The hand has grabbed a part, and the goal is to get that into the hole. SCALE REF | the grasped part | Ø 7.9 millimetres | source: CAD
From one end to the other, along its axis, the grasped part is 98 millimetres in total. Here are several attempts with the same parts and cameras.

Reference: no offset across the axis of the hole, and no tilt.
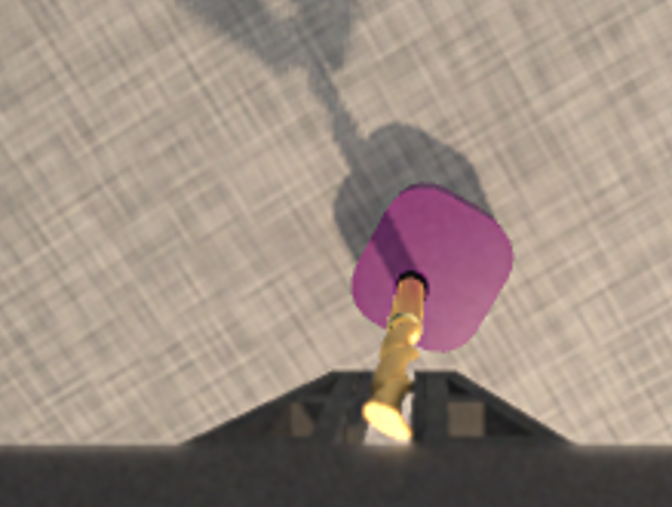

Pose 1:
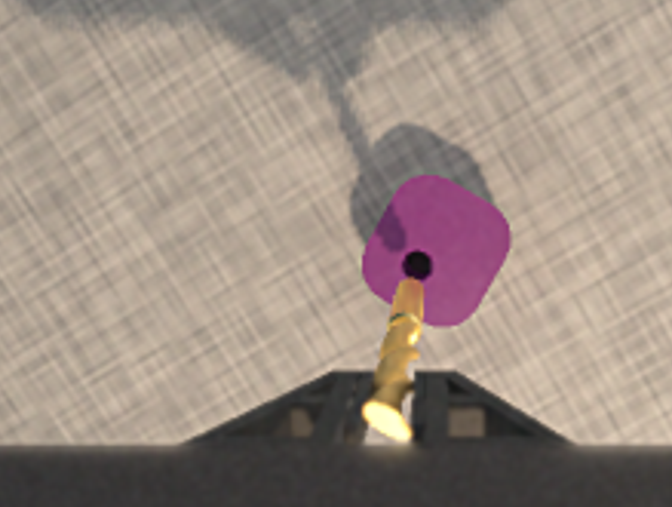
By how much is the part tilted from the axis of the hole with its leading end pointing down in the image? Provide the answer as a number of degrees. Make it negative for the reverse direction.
-4
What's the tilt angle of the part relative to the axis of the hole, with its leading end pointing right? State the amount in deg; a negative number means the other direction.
-2
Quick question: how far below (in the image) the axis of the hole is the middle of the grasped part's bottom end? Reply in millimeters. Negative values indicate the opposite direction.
5.0
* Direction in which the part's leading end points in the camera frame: [0.00, -0.22, 0.97]
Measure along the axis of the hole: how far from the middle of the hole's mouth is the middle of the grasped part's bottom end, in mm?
Can't tell exactly when looking along the axis: about 10 to 34 mm. A look from the side would help.
